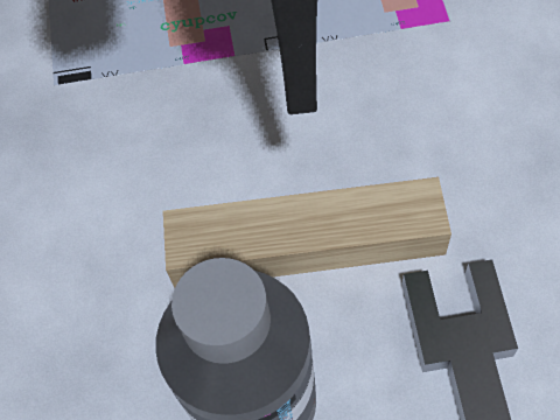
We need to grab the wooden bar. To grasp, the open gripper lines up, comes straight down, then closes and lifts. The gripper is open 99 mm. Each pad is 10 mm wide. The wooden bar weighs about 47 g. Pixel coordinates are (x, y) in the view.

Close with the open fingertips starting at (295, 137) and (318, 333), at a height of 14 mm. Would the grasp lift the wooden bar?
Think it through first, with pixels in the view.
Way in: clear.
The fingers overlap it by 8 mm from their tips.
Width at the pads: 28 mm
Once gripped, the pads press on it head-on.
Weight: about 47 g
Center of mass: (306, 233), 1 mm horizontally from the middle of where it's gripped
The pads can hold that.
Answer: Yes.
